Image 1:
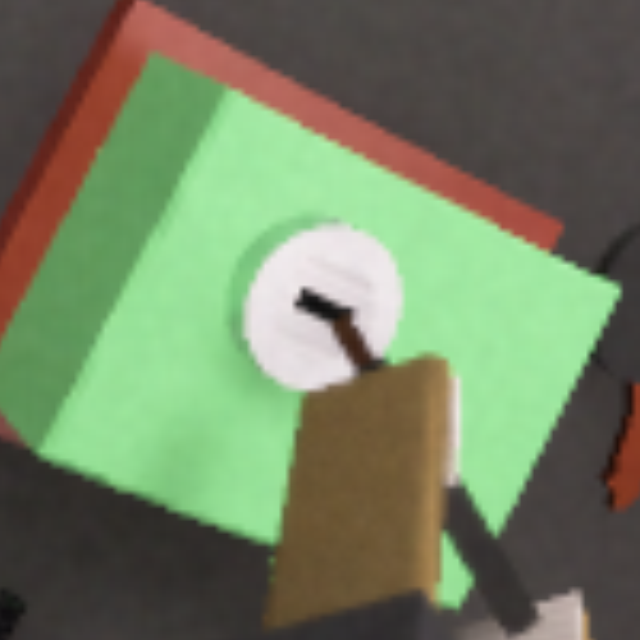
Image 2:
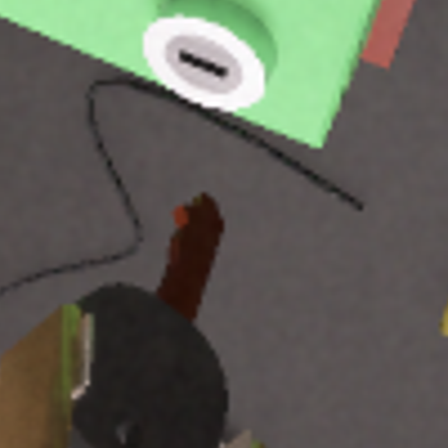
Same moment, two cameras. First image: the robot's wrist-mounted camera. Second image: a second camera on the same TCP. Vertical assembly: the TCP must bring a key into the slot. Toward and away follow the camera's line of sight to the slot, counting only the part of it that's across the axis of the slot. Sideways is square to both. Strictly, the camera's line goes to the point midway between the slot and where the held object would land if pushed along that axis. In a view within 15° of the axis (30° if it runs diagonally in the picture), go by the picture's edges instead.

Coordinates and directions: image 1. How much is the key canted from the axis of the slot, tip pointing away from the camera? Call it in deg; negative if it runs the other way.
6

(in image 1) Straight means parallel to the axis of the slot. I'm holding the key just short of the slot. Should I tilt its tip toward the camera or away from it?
Toward the camera.

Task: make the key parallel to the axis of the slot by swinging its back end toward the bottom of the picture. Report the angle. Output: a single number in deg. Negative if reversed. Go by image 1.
-12

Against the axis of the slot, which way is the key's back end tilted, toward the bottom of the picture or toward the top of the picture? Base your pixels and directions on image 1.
down

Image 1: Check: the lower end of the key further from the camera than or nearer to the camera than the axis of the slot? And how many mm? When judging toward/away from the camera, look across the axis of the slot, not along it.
nearer, 10 mm

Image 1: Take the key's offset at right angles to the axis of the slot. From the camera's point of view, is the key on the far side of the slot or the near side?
The near side

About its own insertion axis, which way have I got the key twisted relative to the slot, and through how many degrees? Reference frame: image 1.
Clockwise, through 32 degrees.

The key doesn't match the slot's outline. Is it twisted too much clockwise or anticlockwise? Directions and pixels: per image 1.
clockwise
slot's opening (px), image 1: (325, 309)
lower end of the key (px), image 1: (347, 336)
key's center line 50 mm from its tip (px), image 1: (488, 566)
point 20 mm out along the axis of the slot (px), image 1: (400, 357)
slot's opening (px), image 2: (203, 64)
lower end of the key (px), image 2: (204, 199)
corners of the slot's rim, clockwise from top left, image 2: (180, 49), (228, 69), (226, 79), (178, 59)
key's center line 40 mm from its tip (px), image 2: (134, 405)
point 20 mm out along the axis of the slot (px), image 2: (154, 154)
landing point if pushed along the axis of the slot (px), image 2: (260, 87)
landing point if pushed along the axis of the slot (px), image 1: (260, 278)

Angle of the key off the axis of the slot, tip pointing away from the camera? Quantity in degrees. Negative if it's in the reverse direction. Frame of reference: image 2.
12
